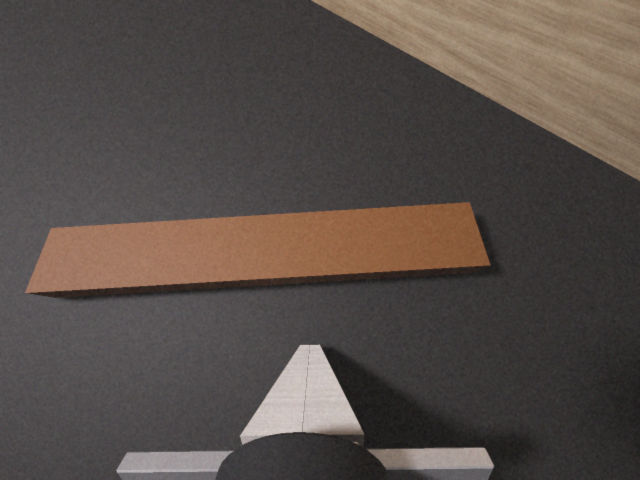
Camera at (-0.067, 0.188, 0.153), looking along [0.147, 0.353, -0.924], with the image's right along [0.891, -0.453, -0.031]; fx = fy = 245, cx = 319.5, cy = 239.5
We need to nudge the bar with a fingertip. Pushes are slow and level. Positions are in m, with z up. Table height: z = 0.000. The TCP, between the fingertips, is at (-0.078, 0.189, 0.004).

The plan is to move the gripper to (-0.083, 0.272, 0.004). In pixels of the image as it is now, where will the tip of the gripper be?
(249, 231)

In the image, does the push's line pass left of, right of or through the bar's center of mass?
Through it

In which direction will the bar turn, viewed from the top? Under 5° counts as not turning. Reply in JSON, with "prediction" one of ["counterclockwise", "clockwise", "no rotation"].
{"prediction": "no rotation"}

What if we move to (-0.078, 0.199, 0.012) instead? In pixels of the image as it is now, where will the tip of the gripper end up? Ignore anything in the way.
(301, 331)

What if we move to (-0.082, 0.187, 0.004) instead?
(305, 355)

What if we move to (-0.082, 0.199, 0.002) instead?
(296, 335)

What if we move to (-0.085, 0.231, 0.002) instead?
(270, 289)

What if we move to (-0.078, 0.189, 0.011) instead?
(309, 349)
